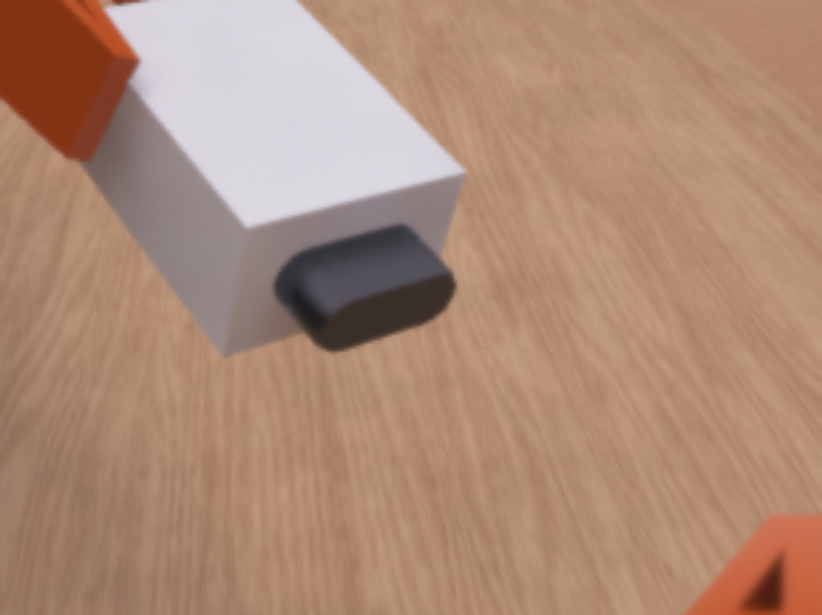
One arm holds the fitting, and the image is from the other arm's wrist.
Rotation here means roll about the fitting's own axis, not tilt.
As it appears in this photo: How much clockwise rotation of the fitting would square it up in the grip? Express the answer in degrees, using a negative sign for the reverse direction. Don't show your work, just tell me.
21
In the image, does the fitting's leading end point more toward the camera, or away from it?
Toward
